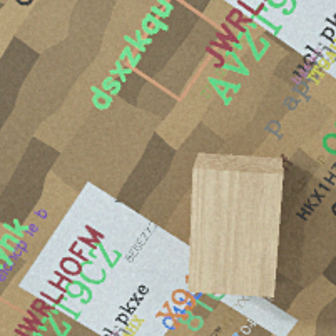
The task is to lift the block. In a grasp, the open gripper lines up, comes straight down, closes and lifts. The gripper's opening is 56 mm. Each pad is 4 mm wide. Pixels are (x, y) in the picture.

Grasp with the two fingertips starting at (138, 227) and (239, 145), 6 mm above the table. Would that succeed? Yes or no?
No
